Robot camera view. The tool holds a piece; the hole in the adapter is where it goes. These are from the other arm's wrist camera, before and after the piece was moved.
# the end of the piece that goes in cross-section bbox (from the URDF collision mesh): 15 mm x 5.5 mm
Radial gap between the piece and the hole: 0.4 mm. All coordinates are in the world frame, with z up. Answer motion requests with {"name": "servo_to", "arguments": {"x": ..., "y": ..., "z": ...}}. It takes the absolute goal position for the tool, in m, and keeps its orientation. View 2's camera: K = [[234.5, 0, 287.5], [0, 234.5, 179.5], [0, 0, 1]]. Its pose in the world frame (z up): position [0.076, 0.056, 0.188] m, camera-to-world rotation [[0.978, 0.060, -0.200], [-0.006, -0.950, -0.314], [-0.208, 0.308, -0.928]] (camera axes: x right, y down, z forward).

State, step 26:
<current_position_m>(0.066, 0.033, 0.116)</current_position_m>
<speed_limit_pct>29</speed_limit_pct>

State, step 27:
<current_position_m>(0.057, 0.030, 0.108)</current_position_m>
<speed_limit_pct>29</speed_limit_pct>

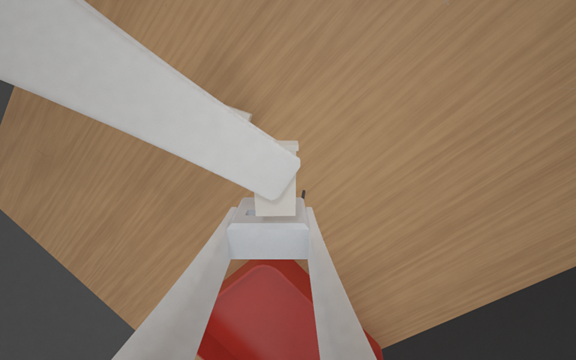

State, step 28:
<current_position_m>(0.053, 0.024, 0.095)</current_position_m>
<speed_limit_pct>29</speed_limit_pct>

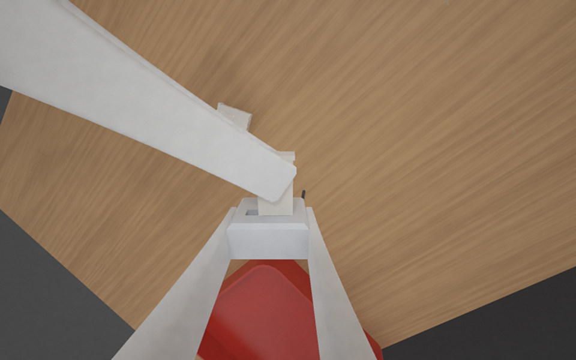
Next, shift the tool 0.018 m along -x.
{"name": "servo_to", "arguments": {"x": 0.035, "y": 0.024, "z": 0.095}}

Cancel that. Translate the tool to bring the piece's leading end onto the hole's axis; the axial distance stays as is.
{"name": "servo_to", "arguments": {"x": 0.047, "y": 0.024, "z": 0.095}}
